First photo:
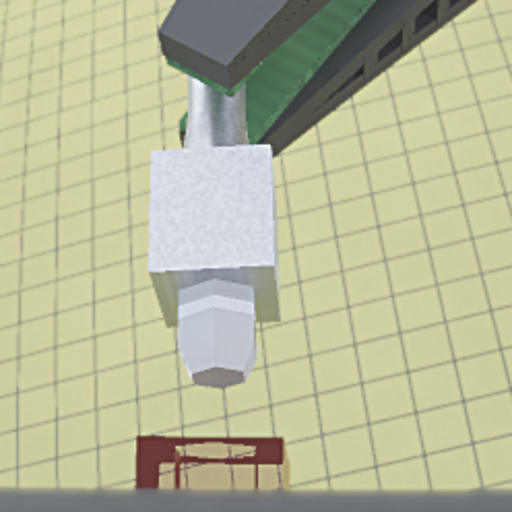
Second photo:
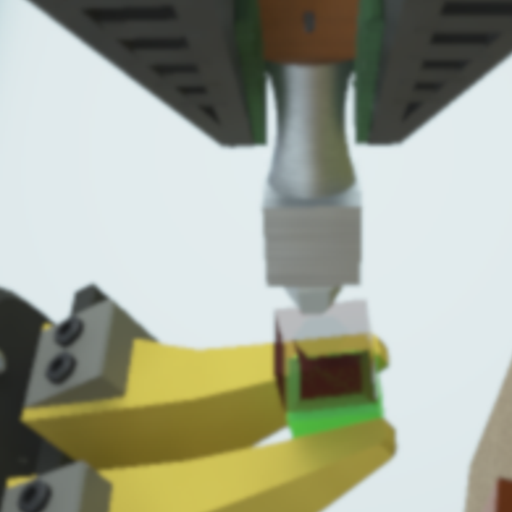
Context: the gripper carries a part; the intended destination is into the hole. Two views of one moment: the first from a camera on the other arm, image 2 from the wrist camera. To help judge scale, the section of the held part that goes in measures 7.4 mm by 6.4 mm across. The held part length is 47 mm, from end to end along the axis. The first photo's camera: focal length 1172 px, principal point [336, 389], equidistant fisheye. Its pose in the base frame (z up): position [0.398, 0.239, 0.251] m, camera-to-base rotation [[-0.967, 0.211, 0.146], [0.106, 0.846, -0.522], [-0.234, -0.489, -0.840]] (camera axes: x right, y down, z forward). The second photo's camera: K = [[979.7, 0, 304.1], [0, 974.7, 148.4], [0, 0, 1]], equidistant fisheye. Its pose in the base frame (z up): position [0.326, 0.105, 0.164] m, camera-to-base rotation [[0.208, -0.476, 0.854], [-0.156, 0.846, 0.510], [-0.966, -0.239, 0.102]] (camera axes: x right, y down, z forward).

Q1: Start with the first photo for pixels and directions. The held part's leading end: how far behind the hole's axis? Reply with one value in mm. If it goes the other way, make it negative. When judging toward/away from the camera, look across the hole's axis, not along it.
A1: 0
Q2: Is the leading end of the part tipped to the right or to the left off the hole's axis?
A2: Right
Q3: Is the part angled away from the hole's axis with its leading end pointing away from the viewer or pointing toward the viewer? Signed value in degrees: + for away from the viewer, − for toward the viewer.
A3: -8
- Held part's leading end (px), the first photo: [218, 378]
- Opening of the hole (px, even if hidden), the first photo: [217, 450]
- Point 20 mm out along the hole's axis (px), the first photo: [223, 227]
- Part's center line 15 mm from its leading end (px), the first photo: [217, 224]
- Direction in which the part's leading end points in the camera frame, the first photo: [0.05, 0.93, -0.37]
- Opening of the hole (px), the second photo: [321, 335]
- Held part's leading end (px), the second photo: [313, 302]
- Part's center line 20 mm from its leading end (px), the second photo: [311, 176]
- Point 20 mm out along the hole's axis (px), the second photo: [296, 224]
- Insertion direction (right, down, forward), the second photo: [0.16, 0.79, 0.60]
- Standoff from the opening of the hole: 6 mm
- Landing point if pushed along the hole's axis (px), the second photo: [321, 335]
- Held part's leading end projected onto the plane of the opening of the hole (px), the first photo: [216, 450]
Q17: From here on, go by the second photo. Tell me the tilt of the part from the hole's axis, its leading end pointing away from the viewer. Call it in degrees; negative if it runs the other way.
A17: -2
